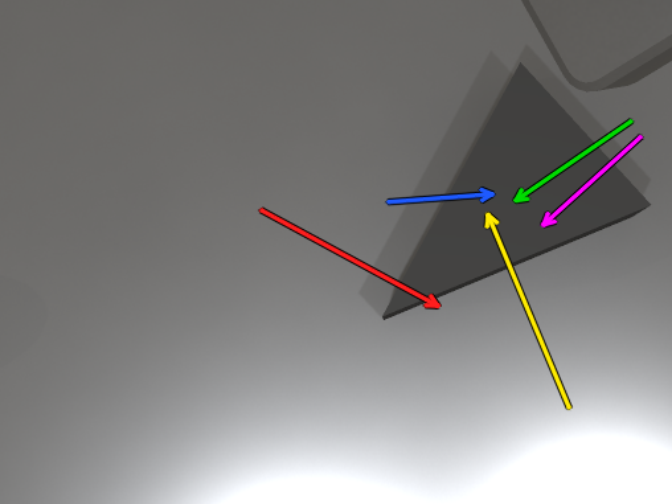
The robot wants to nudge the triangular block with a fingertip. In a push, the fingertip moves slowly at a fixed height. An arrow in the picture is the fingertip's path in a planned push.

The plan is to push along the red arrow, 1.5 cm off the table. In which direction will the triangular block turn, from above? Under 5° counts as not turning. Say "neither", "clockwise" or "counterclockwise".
counterclockwise
